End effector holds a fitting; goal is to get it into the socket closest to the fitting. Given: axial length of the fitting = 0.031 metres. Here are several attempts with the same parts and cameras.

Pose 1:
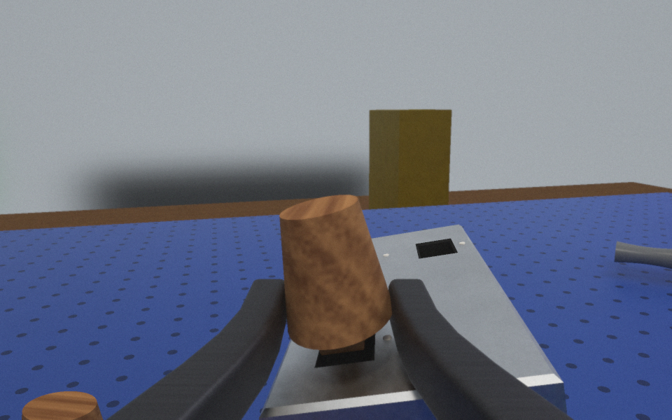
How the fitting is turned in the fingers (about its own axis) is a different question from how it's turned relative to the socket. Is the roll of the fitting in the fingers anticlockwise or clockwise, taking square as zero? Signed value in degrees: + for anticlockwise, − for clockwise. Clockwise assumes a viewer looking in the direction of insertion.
-6
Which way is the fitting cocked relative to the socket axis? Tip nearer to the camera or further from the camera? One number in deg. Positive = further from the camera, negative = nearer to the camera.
0
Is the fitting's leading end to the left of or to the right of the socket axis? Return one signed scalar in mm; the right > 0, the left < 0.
-0.1
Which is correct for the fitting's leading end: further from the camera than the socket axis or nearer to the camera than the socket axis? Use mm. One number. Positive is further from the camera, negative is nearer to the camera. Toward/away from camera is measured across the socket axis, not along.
0.0
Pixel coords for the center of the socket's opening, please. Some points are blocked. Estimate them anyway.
(347, 343)
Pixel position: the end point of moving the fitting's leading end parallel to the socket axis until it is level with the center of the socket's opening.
(346, 343)

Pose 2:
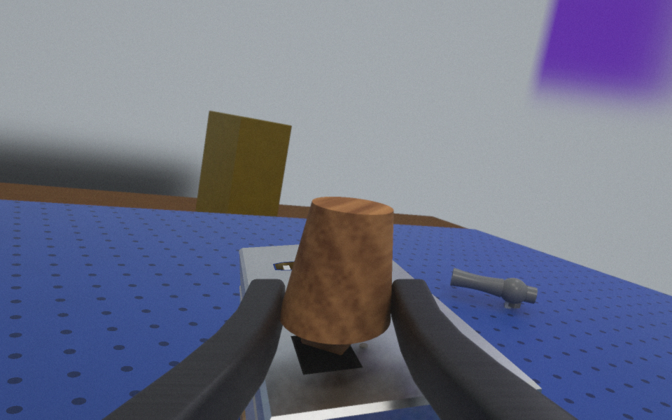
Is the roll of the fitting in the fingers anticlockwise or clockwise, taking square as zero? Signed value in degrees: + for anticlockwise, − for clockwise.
-20
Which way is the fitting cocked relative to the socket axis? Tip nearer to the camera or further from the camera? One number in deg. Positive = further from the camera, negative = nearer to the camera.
-2
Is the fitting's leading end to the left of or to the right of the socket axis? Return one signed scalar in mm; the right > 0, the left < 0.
2.0
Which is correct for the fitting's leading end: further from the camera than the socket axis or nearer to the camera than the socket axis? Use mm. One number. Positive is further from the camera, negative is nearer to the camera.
0.9
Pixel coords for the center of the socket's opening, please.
(324, 350)
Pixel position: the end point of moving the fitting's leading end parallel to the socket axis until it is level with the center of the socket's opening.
(333, 348)

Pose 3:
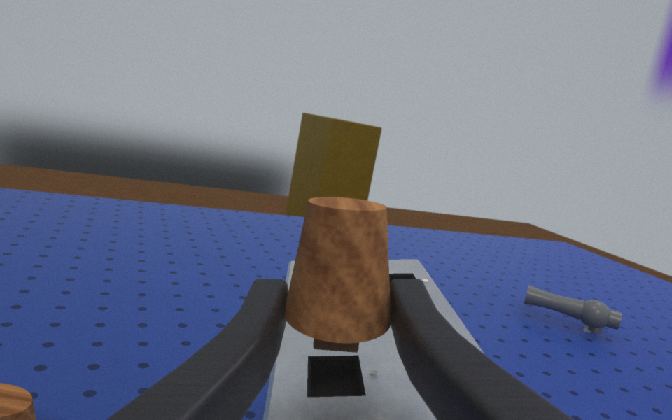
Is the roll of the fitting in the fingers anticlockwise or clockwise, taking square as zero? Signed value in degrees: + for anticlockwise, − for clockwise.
0
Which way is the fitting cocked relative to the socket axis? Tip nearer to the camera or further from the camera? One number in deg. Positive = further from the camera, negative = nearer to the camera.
-4
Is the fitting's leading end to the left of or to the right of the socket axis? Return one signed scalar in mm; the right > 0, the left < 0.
0.1
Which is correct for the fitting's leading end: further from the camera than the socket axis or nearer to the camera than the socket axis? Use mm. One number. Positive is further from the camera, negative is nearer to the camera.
-2.6
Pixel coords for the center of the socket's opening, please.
(334, 374)
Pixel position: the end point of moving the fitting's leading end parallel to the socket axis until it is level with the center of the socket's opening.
(335, 380)
